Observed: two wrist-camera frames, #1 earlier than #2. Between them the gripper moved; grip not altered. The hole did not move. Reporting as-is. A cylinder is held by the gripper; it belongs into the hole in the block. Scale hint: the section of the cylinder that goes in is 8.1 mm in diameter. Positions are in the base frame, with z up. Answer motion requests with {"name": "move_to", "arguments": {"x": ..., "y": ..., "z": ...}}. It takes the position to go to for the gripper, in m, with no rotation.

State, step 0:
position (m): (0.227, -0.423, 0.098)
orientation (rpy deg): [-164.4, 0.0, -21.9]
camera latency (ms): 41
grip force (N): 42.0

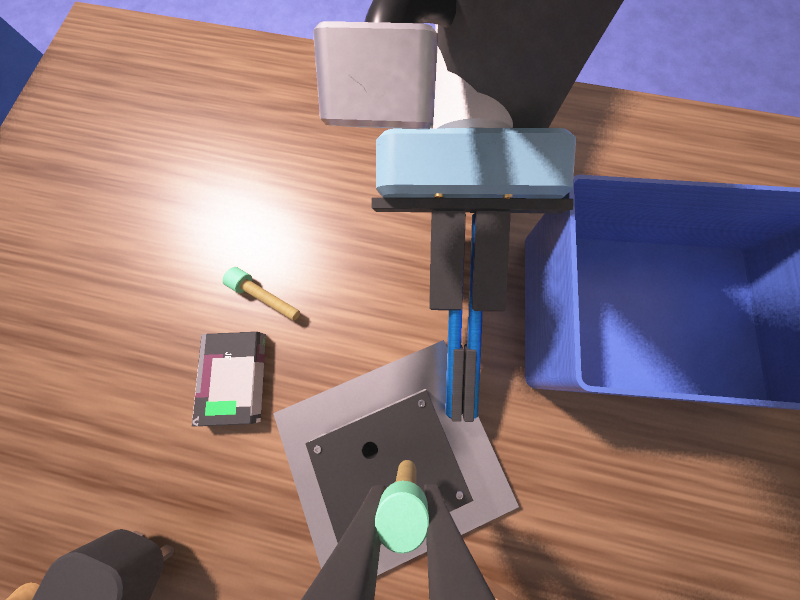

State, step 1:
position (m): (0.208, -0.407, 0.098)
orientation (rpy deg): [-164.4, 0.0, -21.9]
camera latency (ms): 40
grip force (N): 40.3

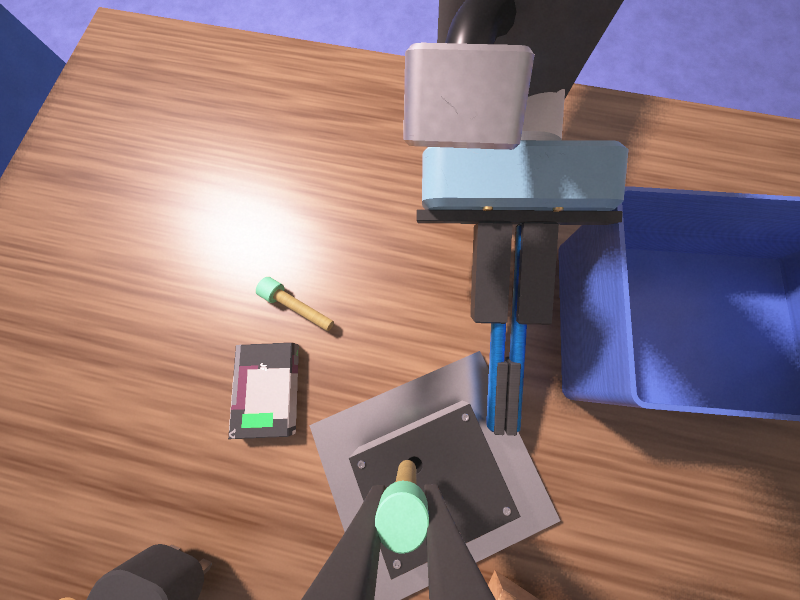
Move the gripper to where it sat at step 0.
{"name": "move_to", "arguments": {"x": 0.227, "y": -0.423, "z": 0.098}}
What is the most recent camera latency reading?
40 ms
